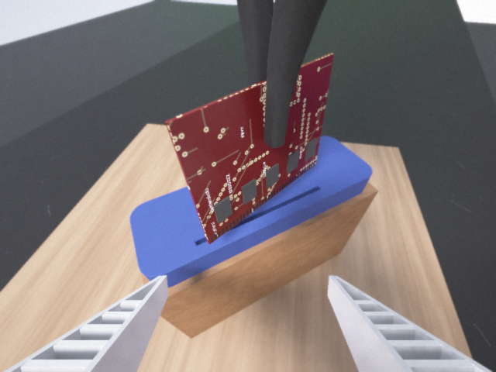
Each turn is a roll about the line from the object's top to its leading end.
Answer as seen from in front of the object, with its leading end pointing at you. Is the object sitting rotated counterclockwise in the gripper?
no

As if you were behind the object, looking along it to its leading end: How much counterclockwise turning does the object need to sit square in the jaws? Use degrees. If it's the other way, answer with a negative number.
-15

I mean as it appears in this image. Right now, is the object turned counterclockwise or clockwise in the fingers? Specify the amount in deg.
15° counterclockwise
